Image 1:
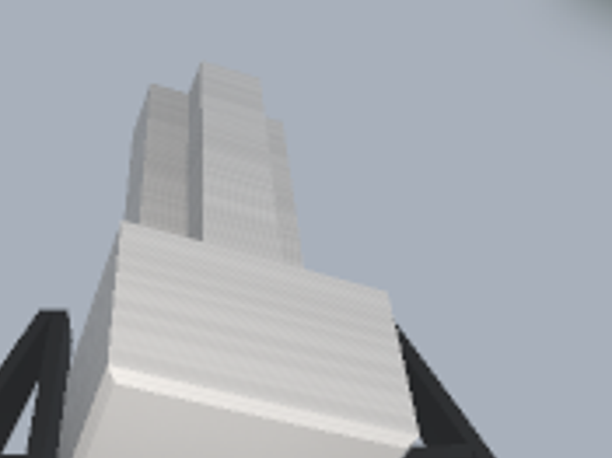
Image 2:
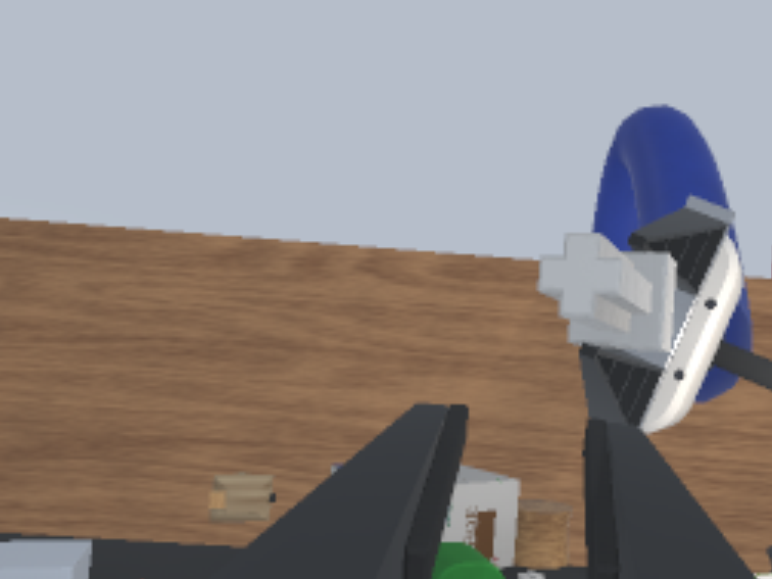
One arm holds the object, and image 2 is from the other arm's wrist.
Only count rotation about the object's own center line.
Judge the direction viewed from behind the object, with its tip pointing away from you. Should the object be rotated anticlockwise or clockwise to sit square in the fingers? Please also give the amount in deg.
Anticlockwise, 20.0°
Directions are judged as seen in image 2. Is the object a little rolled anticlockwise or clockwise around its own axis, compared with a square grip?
Anticlockwise
